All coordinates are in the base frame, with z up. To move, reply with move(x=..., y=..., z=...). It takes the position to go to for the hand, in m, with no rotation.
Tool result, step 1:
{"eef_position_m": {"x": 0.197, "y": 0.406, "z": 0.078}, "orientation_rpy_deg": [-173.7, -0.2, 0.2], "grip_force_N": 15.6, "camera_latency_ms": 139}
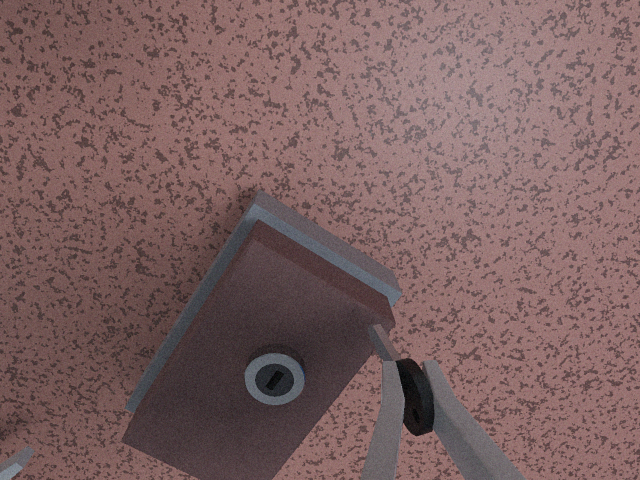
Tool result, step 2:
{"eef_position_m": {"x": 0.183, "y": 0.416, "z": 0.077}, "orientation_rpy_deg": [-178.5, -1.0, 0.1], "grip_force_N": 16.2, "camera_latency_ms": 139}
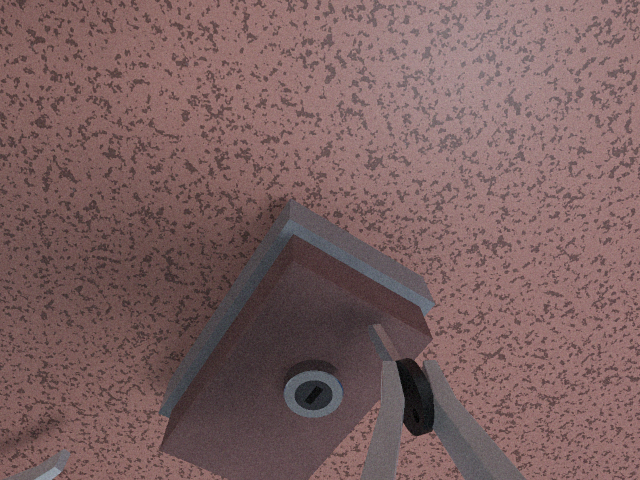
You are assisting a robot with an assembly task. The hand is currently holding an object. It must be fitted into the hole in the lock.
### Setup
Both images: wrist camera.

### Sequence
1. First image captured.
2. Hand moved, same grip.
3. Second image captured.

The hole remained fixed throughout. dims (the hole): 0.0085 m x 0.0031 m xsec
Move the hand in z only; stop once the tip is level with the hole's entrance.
move(x=0.183, y=0.416, z=0.073)
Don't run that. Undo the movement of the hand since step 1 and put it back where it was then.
move(x=0.197, y=0.406, z=0.078)
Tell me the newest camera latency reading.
139 ms
